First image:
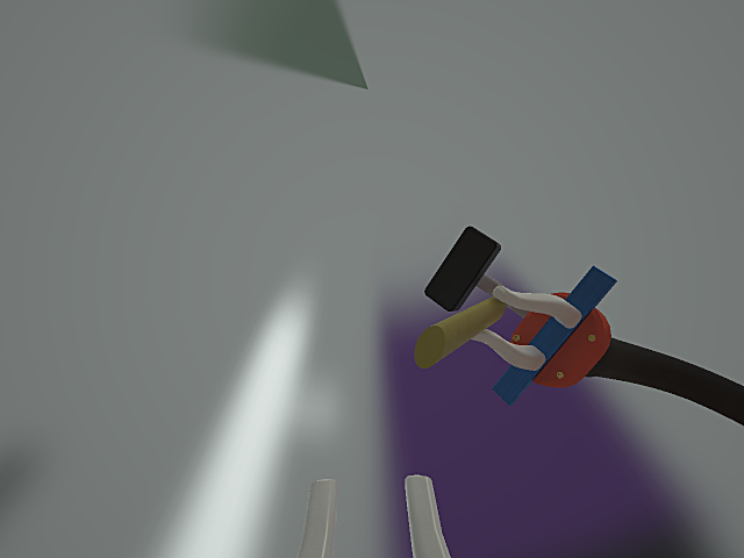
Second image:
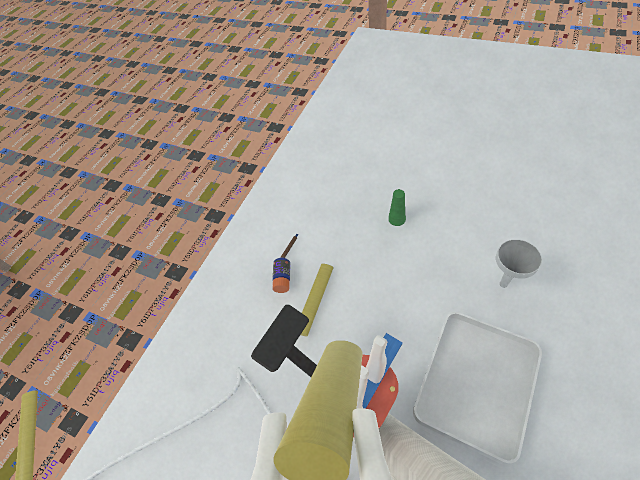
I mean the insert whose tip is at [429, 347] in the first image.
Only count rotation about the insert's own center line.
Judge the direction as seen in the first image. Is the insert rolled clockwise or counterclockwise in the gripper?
Counterclockwise

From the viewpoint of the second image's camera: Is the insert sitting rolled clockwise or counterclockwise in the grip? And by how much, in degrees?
Clockwise, 9.5°

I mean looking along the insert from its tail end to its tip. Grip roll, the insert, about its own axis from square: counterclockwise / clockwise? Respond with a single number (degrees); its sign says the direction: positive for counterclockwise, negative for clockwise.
-9.5

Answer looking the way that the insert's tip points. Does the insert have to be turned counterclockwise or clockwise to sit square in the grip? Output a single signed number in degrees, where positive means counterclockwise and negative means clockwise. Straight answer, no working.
9.5
